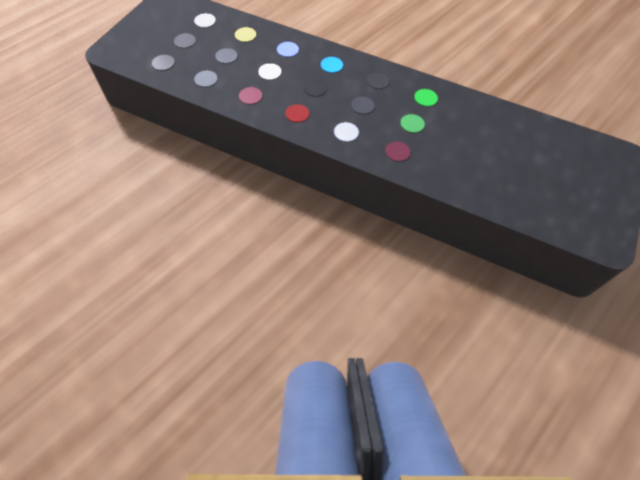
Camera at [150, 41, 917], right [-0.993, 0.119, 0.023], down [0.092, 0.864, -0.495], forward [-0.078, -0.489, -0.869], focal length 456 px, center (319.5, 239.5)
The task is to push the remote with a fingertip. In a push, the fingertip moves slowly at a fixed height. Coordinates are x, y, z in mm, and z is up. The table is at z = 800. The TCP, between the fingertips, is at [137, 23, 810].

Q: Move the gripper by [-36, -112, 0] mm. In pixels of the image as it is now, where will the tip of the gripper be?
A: [404, 58]

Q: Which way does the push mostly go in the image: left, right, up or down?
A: up

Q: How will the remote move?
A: It slides, and turns counterclockwise by about 40° (seen from above).

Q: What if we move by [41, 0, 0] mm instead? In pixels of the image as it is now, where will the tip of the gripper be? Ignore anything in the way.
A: [170, 420]
